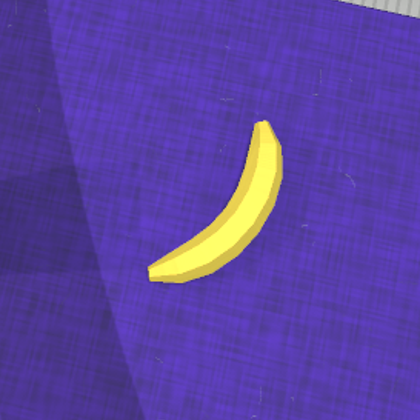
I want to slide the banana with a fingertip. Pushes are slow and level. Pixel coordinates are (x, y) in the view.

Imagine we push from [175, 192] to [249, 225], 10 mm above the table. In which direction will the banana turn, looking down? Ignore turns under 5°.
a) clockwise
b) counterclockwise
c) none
b
